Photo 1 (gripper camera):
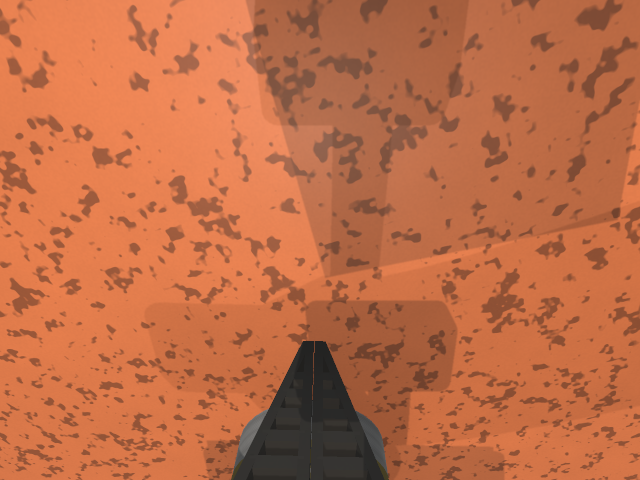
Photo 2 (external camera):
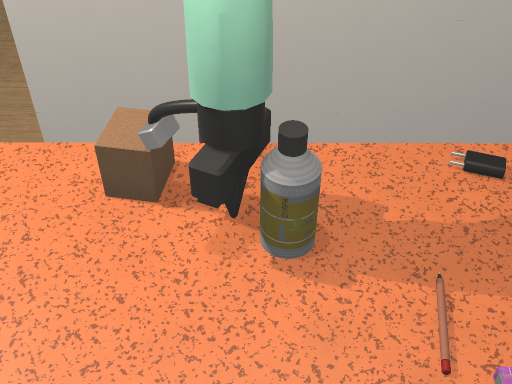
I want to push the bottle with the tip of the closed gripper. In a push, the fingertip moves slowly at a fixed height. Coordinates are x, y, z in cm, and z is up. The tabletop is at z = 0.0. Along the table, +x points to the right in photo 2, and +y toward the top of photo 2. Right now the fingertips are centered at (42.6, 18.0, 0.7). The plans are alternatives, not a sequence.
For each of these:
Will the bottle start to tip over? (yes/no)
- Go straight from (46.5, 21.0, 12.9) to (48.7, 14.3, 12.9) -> yes
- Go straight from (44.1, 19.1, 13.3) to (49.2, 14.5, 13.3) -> yes
